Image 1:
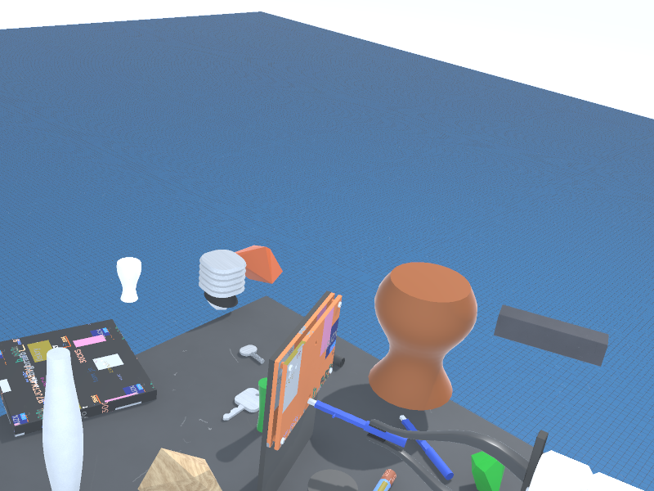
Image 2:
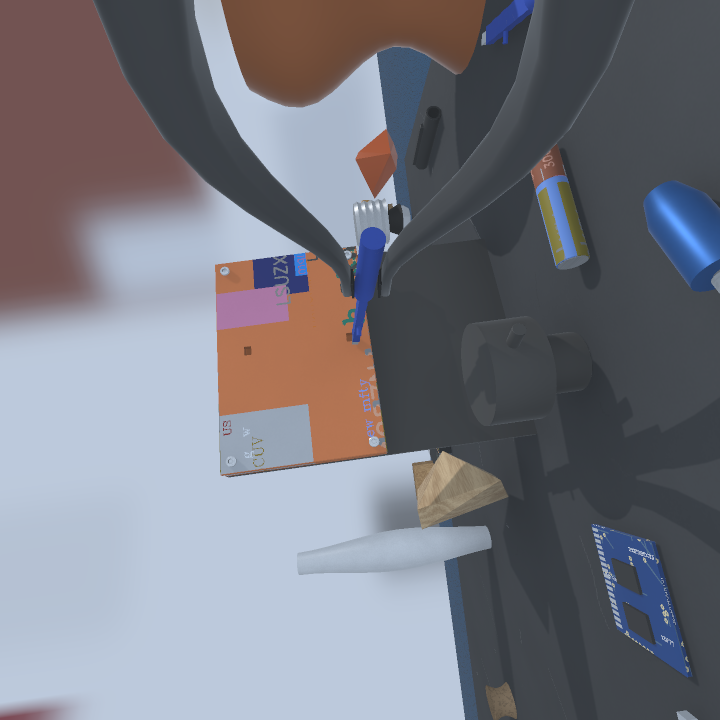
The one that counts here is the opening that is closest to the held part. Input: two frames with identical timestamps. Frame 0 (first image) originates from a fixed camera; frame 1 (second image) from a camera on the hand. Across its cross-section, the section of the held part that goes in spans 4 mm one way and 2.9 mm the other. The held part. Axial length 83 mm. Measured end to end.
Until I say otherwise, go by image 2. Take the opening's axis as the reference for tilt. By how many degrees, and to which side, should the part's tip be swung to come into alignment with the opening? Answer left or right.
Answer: 6 degrees, right
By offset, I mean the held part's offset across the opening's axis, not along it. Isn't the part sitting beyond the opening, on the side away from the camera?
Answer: No
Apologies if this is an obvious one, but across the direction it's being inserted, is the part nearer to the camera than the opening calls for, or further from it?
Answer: nearer
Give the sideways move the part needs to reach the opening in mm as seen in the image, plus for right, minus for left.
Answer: -2.3 mm
